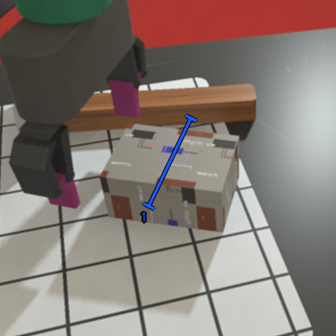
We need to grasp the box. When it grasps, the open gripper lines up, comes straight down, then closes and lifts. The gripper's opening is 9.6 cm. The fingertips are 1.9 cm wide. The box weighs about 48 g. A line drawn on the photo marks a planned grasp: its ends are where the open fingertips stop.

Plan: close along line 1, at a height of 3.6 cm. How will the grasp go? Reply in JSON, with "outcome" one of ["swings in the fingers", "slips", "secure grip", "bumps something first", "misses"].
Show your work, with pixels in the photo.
Open fingertips: (148, 206) and (190, 118)
Way in: clear.
The fingers overlap it by 0.3 cm from their tips.
Width at the pads: 5.9 cm
Once gripped, the pads press on it head-on.
Weight: about 48 g
Center of mass: (174, 176), 0.1 cm horizontally from the middle of where it's gripped
The pads can hold that.
Answer: {"outcome": "secure grip"}
